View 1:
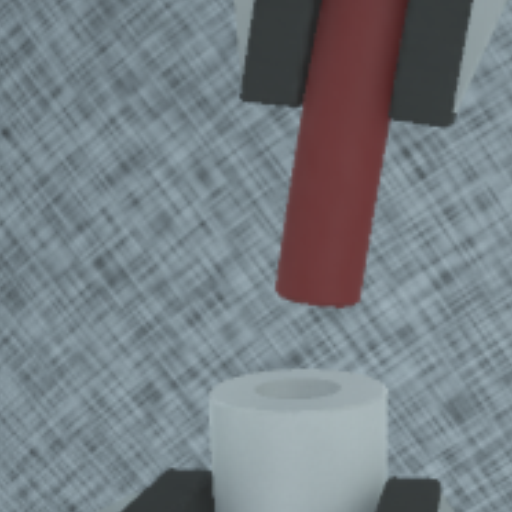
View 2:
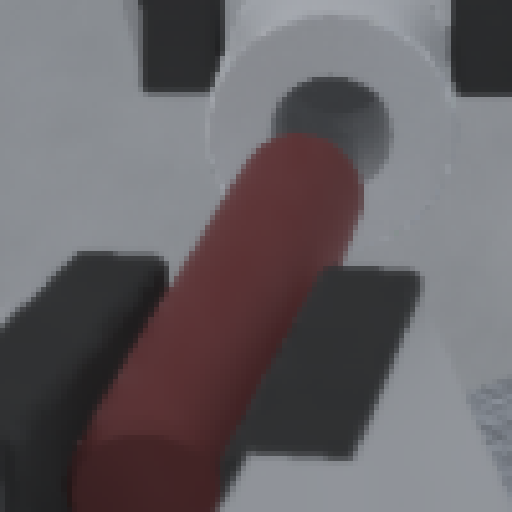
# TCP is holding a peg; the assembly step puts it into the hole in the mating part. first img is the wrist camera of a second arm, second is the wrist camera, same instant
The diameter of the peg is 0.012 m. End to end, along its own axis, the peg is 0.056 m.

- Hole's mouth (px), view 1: [297, 388]
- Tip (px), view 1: [316, 300]
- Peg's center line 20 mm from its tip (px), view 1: [339, 157]
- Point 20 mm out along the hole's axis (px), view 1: [297, 245]
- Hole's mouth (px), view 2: [331, 135]
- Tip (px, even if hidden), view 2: [301, 192]
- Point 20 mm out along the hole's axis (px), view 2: [325, 205]
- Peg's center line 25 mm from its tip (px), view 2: [247, 303]
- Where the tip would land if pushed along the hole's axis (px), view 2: [306, 150]
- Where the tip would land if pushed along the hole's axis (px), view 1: [316, 386]

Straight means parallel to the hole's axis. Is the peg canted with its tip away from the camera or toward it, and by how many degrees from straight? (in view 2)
Tip toward the camera, 2°

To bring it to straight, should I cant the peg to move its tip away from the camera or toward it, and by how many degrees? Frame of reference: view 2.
Tip away from the camera, 2°

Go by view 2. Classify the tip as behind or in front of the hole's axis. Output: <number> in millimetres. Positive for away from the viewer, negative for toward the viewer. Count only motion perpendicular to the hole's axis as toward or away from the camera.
1.8

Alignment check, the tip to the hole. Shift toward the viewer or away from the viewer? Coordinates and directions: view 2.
Toward
